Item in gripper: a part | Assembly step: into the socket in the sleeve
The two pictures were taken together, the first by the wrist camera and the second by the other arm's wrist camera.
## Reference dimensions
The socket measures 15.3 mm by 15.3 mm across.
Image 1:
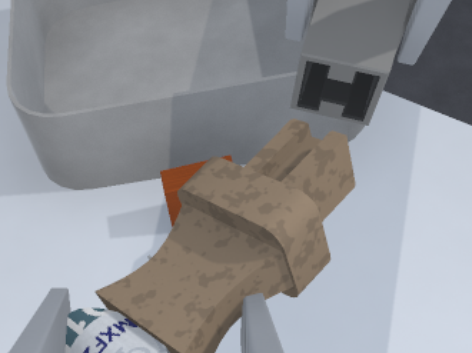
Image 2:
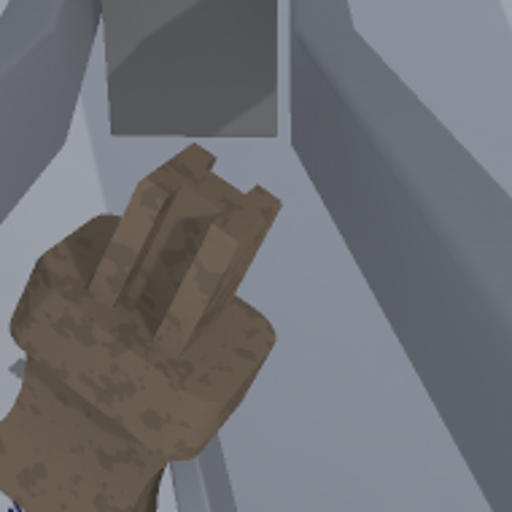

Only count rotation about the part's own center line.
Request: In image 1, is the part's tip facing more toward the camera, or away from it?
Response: Away

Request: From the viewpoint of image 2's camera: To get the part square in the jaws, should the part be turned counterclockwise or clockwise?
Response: Counterclockwise

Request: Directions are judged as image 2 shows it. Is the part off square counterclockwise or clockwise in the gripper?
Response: Clockwise
